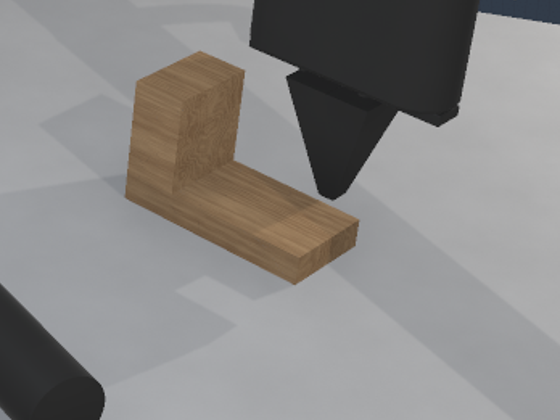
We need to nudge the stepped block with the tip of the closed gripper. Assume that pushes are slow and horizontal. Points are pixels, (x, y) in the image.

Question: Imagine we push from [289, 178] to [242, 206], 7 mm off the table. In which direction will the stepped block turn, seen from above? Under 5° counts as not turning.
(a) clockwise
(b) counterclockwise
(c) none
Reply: a

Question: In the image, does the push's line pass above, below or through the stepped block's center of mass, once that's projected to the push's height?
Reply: Below it

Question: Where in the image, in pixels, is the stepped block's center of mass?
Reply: [214, 166]
